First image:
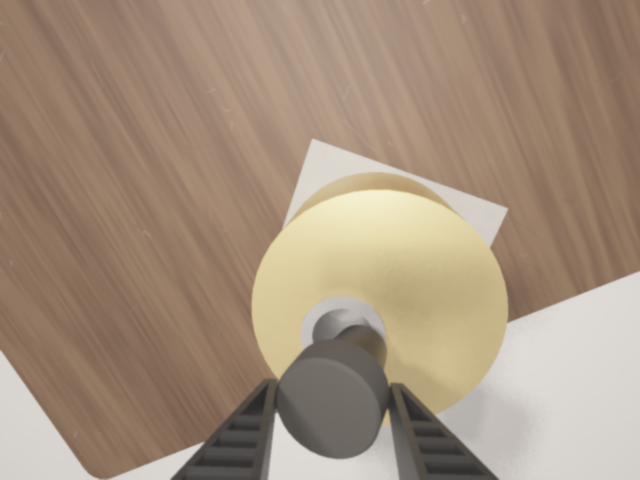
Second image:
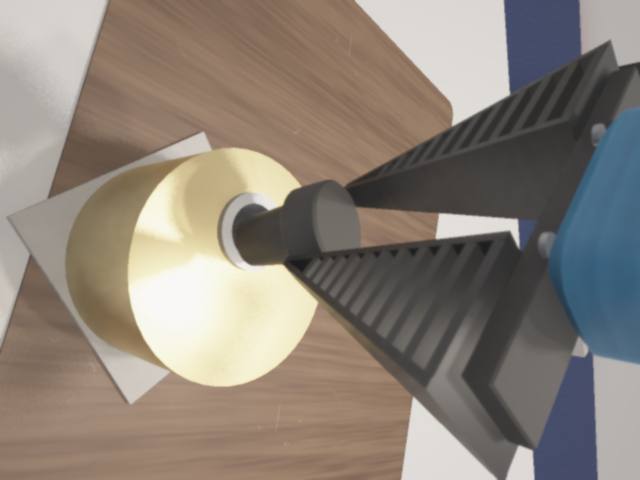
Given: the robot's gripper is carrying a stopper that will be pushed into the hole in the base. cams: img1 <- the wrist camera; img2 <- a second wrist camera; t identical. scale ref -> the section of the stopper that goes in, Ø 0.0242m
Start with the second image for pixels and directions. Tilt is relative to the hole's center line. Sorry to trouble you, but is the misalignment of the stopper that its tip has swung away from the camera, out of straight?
No
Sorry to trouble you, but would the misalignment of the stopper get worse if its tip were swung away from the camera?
No
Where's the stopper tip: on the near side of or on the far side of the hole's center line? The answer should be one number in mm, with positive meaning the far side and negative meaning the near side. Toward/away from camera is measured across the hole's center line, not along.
-6.2
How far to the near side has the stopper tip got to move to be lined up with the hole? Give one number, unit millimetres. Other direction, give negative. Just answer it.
-6.2
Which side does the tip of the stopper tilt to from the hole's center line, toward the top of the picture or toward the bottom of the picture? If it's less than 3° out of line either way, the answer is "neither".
Down
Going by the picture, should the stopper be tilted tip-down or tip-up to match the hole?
tip-up
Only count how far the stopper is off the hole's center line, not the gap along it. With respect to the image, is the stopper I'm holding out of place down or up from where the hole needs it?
down
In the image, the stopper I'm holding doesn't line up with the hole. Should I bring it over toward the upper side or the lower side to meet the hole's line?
upper
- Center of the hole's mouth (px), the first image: [342, 337]
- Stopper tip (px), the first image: [361, 349]
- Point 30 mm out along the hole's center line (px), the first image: [338, 378]
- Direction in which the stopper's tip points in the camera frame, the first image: [0.34, -0.21, 0.92]
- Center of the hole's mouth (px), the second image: [255, 231]
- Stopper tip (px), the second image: [252, 242]
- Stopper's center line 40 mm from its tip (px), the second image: [334, 225]
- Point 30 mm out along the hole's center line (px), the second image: [303, 231]
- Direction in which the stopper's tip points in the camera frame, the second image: [-0.83, 0.16, 0.53]
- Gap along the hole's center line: 6.1 mm
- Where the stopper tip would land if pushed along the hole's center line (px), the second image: [243, 241]
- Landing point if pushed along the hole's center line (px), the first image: [361, 341]
